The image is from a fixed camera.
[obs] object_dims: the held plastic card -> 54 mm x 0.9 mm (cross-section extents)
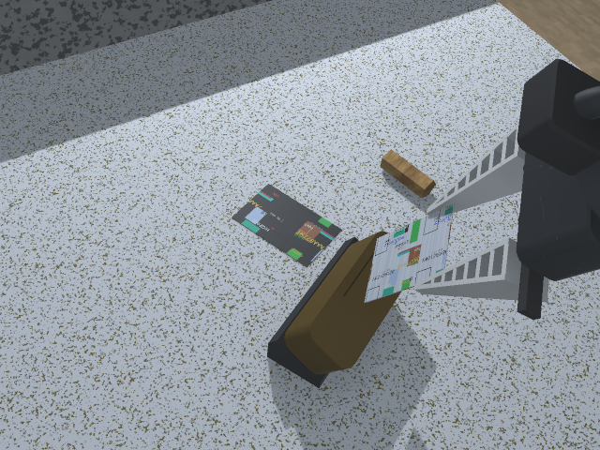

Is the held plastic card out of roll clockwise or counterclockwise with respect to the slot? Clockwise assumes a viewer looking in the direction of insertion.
Counterclockwise

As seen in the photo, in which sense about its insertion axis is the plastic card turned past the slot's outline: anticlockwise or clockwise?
anticlockwise

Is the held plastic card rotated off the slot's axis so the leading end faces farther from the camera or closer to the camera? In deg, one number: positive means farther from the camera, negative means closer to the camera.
0.1

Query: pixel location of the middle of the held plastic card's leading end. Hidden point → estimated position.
(371, 270)

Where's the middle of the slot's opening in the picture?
(361, 271)

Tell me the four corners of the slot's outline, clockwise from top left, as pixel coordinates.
(376, 248), (377, 249), (344, 295), (343, 294)

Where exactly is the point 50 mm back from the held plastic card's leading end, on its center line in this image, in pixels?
(413, 253)

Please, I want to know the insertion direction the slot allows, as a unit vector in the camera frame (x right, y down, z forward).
[-0.51, 0.29, 0.81]

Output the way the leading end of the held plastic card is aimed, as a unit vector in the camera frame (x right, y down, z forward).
[-0.50, 0.29, 0.81]

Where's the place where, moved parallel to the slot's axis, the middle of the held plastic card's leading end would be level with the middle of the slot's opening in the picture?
(363, 273)
